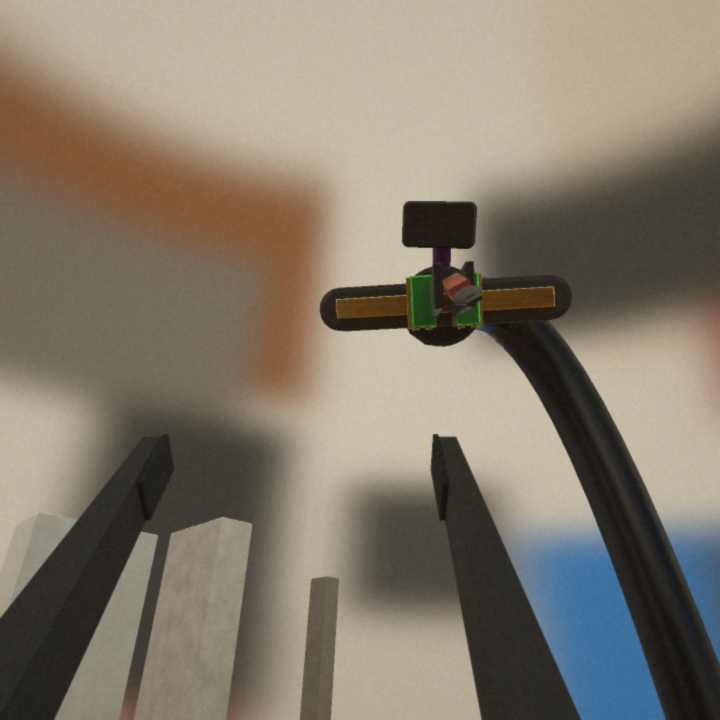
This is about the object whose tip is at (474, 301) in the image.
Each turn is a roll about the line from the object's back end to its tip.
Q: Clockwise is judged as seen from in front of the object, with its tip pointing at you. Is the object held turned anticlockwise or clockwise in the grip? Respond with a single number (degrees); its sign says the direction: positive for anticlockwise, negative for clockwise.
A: 26
